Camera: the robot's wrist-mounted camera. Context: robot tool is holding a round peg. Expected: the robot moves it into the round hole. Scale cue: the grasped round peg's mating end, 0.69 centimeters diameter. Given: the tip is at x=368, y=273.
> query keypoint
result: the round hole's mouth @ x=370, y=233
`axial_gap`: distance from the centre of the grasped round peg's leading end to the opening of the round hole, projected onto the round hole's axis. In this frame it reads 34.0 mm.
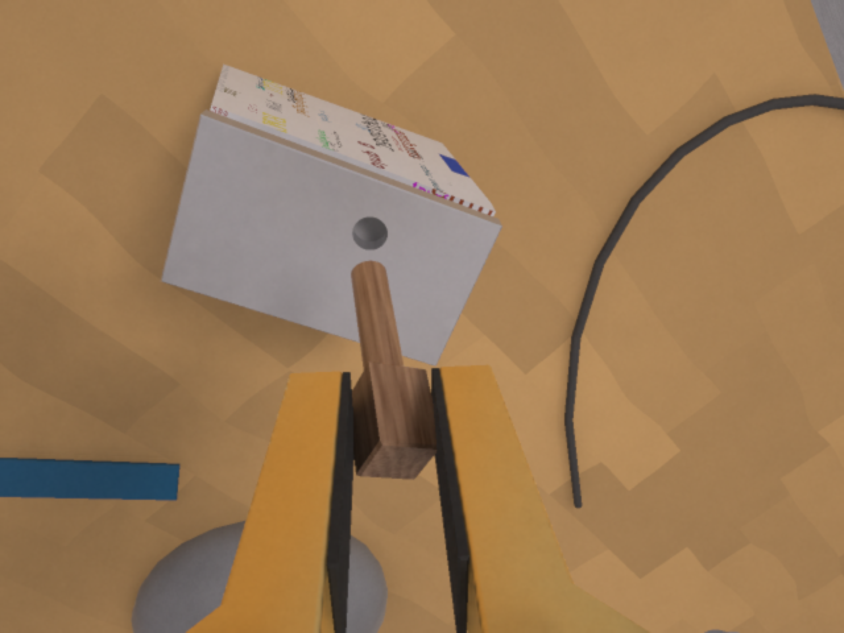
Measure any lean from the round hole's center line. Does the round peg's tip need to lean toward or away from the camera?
It needs to lean away from the camera.
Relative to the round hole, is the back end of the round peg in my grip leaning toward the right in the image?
Yes
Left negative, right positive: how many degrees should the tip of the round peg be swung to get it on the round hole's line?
7°
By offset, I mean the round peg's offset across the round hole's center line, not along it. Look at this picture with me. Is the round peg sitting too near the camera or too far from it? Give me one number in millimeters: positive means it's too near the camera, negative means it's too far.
+4.5 mm
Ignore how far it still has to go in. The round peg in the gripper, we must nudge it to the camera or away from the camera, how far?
Away from the camera, 4.5 mm.
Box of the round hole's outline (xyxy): [352, 216, 387, 250]
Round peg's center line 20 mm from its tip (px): x=381, y=354
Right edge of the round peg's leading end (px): x=386, y=272
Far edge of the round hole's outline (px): x=369, y=250
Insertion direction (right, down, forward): [-0.06, -0.47, 0.88]
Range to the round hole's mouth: 15.8 cm
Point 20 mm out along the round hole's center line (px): x=369, y=266
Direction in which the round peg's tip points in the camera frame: [-0.17, -0.74, 0.65]
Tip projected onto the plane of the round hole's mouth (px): x=370, y=215
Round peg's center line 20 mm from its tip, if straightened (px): x=367, y=323
